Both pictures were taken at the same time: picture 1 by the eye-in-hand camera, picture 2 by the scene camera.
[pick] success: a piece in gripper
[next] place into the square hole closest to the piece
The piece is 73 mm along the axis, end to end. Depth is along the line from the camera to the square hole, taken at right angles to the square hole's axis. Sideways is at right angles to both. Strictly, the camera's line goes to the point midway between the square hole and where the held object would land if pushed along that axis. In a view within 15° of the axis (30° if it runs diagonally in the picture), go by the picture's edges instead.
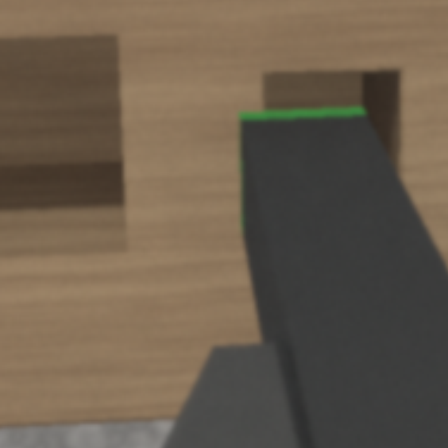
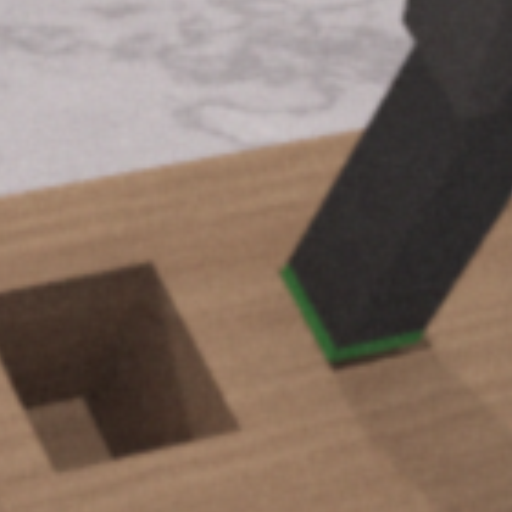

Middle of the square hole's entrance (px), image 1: [333, 137]
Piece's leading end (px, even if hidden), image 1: [300, 166]
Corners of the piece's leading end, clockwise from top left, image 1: [244, 116], [355, 111], [355, 215], [246, 220]
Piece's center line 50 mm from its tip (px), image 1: [371, 379]
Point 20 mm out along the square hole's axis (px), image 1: [356, 200]
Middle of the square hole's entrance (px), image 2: [357, 309]
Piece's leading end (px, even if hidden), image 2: [346, 311]
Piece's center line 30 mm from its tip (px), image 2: [433, 171]
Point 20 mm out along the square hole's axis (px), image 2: [411, 219]
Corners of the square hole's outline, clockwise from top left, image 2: [280, 272], [379, 251], [434, 346], [333, 369]
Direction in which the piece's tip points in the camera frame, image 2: [-0.31, 0.61, 0.73]
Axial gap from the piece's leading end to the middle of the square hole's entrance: 3.7 mm
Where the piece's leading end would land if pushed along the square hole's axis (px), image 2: [337, 327]
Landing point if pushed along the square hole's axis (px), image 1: [297, 155]
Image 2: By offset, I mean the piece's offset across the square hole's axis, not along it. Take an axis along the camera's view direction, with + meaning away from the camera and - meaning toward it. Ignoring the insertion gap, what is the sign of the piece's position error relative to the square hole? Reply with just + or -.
-
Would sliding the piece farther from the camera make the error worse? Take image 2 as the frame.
No
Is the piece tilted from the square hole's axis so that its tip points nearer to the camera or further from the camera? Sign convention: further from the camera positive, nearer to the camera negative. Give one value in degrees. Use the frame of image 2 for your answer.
-1
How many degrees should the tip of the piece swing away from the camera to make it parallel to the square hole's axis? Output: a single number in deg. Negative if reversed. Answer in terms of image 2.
1
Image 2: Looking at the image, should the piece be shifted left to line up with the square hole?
No
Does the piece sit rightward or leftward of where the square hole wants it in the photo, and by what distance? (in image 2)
Leftward, 1.0 mm
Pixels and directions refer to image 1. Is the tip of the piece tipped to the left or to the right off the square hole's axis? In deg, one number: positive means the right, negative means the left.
-1
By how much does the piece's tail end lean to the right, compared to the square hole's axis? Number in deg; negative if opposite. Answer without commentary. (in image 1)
1
